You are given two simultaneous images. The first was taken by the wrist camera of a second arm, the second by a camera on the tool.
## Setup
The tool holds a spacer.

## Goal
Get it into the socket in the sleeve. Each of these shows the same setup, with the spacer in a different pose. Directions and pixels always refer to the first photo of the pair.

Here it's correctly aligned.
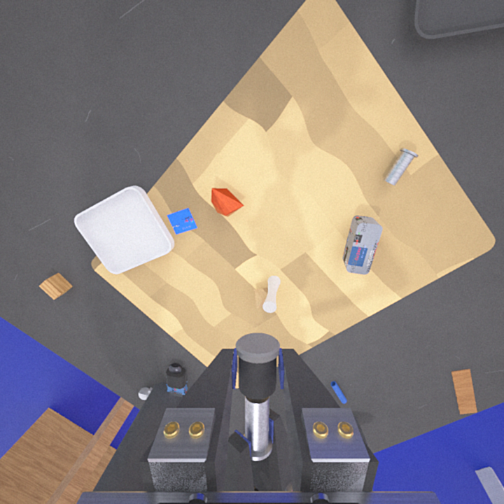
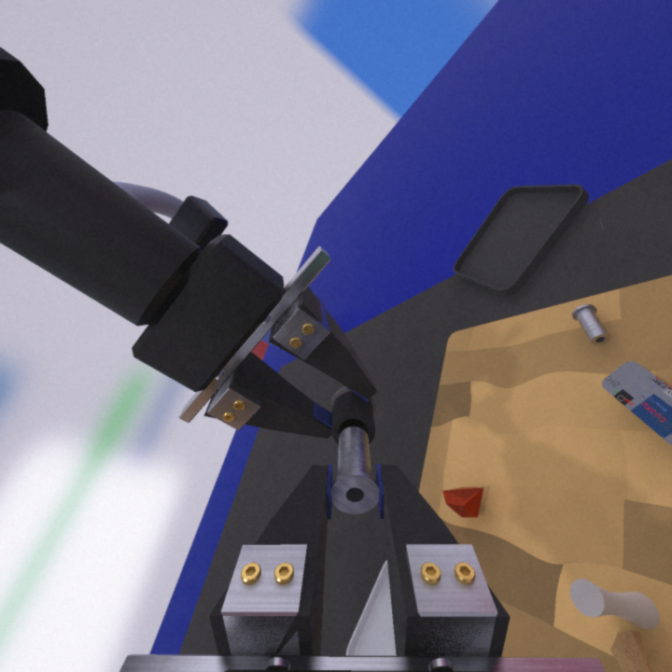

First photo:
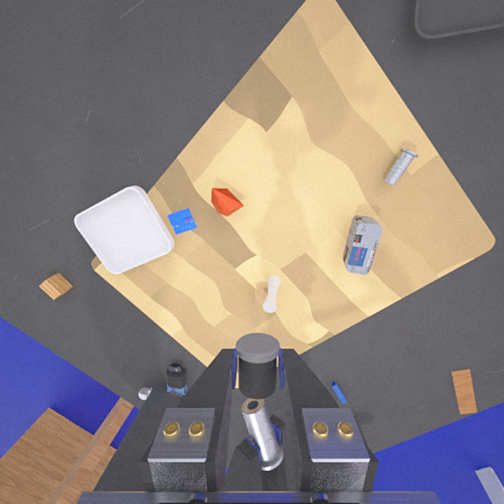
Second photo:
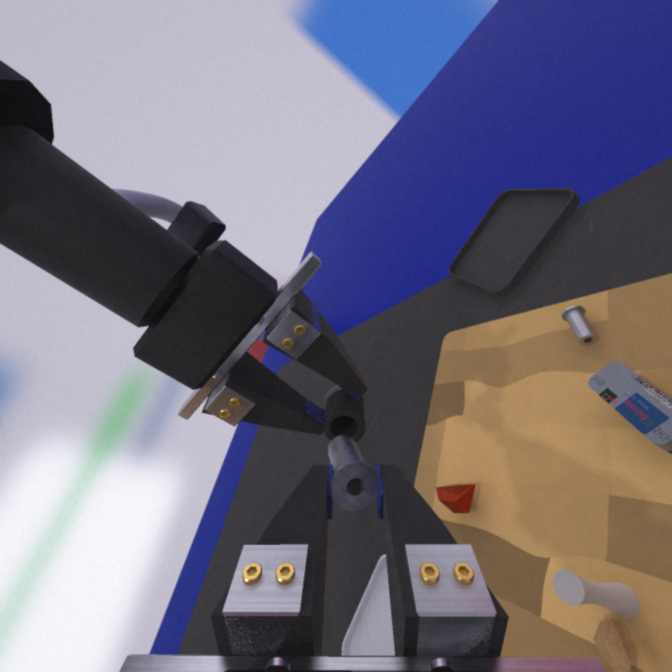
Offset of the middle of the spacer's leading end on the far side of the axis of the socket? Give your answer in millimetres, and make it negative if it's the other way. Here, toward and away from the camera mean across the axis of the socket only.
1.1
